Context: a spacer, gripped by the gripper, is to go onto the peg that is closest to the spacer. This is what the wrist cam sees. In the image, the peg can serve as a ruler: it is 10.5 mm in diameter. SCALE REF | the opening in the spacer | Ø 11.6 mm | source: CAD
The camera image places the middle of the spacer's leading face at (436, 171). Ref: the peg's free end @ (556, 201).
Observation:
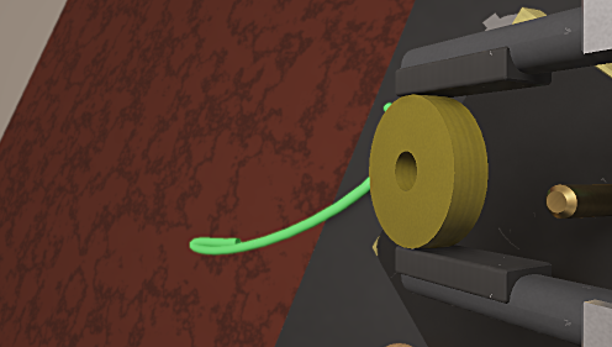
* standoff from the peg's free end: 40 mm
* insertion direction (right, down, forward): [0.92, 0.01, 0.39]
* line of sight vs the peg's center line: 37°
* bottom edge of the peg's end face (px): (557, 212)
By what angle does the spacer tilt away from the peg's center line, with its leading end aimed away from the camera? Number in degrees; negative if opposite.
-8
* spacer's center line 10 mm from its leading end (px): (406, 171)
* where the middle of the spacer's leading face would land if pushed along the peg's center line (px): (533, 171)
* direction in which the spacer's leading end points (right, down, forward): [0.96, 0.02, 0.26]
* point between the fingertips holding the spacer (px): (417, 170)
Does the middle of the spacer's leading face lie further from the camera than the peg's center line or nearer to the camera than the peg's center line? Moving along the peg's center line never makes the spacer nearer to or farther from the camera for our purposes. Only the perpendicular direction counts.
further
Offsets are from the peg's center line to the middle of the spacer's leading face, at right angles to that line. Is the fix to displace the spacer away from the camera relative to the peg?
No
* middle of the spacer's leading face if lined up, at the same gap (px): (456, 205)
